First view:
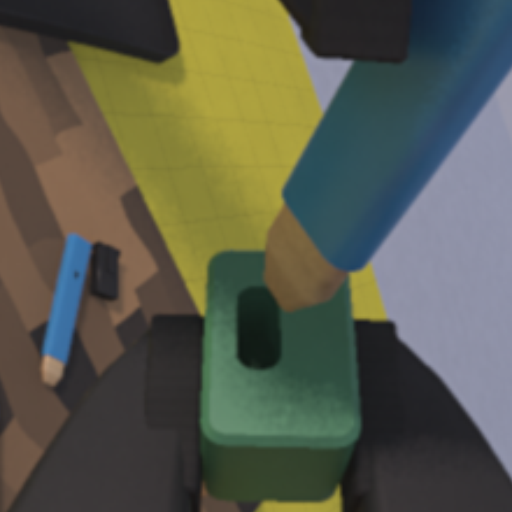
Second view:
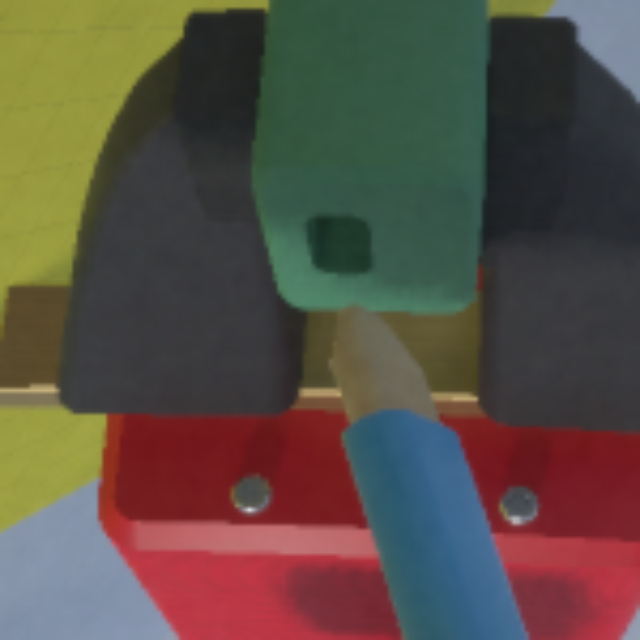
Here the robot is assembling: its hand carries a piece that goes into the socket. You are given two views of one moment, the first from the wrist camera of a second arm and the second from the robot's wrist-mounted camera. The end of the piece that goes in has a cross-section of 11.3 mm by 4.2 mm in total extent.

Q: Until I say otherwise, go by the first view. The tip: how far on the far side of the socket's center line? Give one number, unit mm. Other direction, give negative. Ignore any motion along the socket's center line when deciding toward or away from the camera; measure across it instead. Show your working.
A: The first view: tip at (280, 293), socket at (258, 326)
The second view: tip at (360, 316), socket at (339, 245)
Let g be the gap along the axis, d the offset away from the first view's camera, and s the offset to the right in the first view
s ≈ 2.2 mm
In the first view it looks 4.3 mm out along the axis: 0.55 g + 0.84 d - 0.02 s = 4.3
In the second view it looks 6.3 mm out along the axis: 0.9 g - 0.43 d = 6.3
Solving: g = 7.2 mm, d = 0.4 mm
Final answer: 0.4
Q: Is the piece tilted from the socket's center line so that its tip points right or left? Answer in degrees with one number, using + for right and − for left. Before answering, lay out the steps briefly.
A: Tip at (280, 293)
30 mm back along its center line: (400, 106)
If it were straight, that would be at (301, 105)
The difference has a component of 102.5 px right
At about 10.53 px/mm, that's 102.5 / 10.53 = 9.7 mm
Its tail end leans asin(9.7 / 30) = 19° that way, so its tip points left
Final answer: -19
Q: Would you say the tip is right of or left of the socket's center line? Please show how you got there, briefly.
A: Tip at (280, 293), socket at (258, 326)
Gap along the axis ≈ 7.2 mm
Pushed straight in, it lands at (276, 325)
Its miss has a component of 17.3 px right
Scale that way ≈ 7.71 px/mm
Offset = 17.3 / 7.71 = 2.2 mm
Final answer: Right
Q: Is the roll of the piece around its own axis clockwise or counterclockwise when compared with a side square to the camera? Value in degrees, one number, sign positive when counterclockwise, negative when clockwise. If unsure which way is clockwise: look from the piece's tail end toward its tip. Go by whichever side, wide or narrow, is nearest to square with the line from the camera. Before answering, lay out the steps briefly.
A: Across its tip, its midline runs from (268, 276) to (291, 311)
Square to the camera, that would run from (260, 281) to (299, 306)
So it's rolled about 33° clockwise
Final answer: -33
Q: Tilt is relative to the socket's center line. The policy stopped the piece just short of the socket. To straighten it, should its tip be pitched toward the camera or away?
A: Its tip should be pitched away from the camera.
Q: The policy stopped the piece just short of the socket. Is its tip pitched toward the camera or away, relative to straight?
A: Its tip is pitched toward the camera.
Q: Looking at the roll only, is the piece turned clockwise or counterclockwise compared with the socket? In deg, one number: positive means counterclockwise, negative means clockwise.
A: 30
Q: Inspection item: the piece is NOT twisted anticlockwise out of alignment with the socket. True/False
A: False
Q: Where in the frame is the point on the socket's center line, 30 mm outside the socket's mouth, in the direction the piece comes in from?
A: (272, 160)
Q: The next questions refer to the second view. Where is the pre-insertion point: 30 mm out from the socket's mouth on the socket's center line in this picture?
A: (320, 562)
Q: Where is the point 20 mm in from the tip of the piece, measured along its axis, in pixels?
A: (426, 514)
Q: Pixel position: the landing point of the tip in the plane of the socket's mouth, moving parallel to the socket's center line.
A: (364, 245)
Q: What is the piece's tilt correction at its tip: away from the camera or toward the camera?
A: The tip needs 8° toward the camera.
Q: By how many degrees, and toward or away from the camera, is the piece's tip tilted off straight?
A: 8 degrees, away from the camera.
